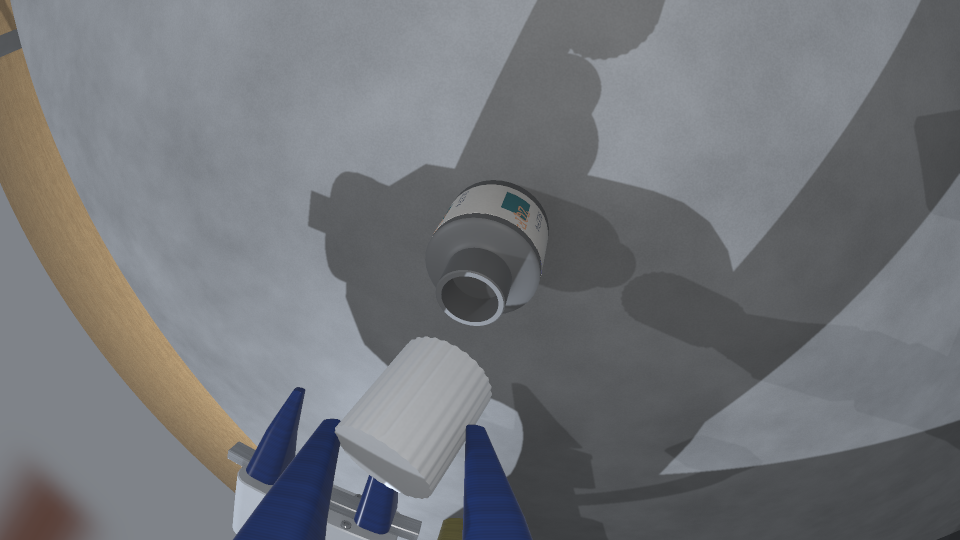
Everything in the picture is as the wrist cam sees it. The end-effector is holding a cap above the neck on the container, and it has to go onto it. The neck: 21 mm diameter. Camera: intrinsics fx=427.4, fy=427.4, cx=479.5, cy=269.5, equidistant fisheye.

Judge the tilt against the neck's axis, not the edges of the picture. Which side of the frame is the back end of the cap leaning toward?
Left

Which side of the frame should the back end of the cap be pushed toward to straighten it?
Right

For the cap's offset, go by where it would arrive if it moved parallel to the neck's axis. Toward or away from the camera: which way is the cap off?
Away from the camera
